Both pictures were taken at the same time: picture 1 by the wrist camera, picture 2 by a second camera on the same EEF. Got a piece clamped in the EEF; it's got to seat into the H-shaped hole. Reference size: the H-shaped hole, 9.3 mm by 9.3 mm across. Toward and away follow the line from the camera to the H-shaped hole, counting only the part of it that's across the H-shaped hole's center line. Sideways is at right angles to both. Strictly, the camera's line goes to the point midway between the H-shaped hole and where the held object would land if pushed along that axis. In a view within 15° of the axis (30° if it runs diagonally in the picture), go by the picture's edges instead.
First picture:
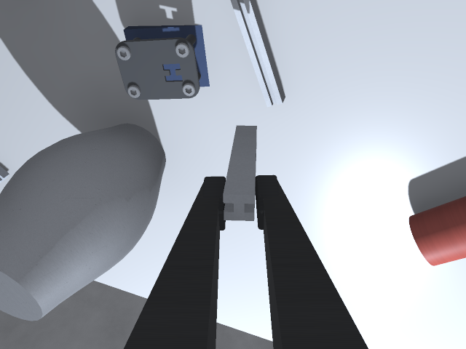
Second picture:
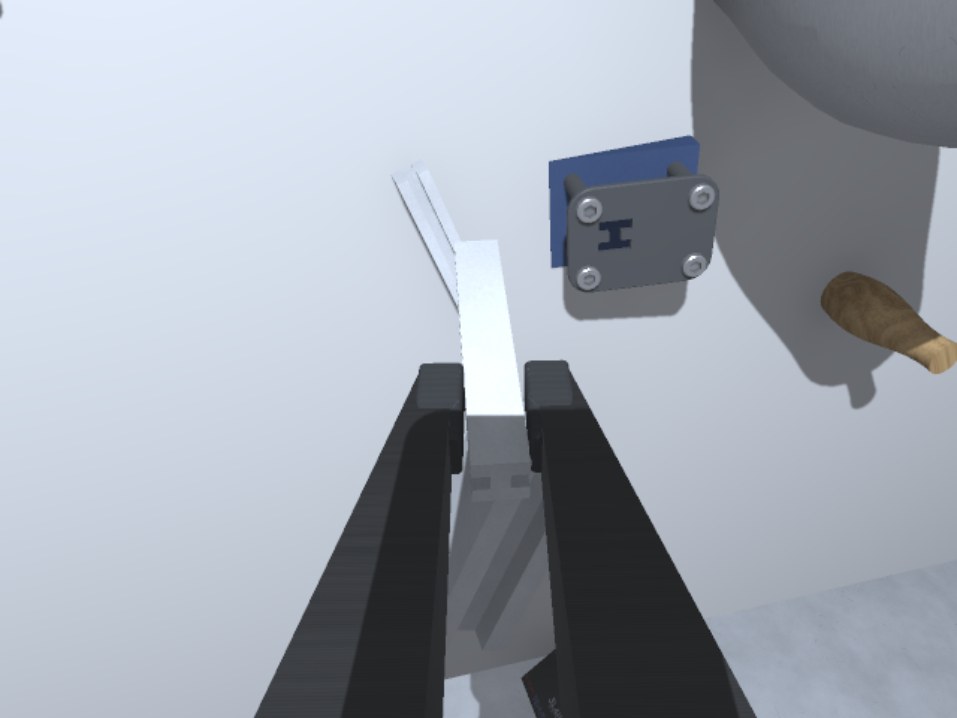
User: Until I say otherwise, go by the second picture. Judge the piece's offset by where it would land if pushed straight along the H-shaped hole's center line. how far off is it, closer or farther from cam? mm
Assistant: closer, 30 mm
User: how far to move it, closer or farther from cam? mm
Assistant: farther, 30 mm
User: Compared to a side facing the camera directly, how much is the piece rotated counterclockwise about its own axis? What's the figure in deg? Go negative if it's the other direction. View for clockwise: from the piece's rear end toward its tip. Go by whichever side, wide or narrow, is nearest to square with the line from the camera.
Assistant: -4
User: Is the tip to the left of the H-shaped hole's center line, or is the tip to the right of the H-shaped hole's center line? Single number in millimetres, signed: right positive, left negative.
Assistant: -32
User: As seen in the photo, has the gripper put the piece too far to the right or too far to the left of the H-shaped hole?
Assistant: It has put it too far to the left.
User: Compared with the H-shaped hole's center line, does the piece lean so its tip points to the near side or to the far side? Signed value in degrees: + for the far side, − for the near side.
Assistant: -7
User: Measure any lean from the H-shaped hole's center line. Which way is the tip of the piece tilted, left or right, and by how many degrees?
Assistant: Right, 5 degrees
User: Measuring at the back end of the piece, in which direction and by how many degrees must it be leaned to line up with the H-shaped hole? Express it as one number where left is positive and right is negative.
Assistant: -5°
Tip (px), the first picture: [246, 135]
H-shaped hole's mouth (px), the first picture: [172, 72]
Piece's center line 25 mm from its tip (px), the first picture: [244, 158]
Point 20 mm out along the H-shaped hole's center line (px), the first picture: [161, 87]
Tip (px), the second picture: [476, 258]
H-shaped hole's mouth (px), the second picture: [615, 236]
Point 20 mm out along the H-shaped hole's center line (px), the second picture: [636, 269]
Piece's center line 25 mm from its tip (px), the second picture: [484, 334]
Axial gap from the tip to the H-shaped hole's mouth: 38 mm
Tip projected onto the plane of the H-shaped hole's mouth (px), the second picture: [461, 194]
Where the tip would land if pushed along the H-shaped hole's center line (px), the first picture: [252, 101]
